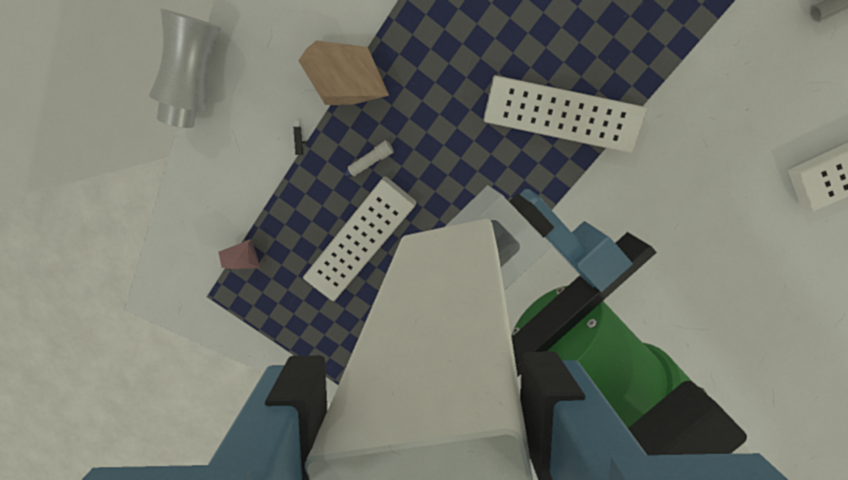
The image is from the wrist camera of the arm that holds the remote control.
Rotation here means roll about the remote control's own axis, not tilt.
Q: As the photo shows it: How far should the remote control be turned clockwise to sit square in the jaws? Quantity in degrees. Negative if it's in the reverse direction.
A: 14
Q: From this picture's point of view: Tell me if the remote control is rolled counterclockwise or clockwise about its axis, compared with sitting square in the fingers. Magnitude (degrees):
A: counterclockwise, 14°
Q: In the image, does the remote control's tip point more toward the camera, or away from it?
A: away
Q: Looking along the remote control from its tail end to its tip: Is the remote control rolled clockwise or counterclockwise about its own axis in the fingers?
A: counterclockwise
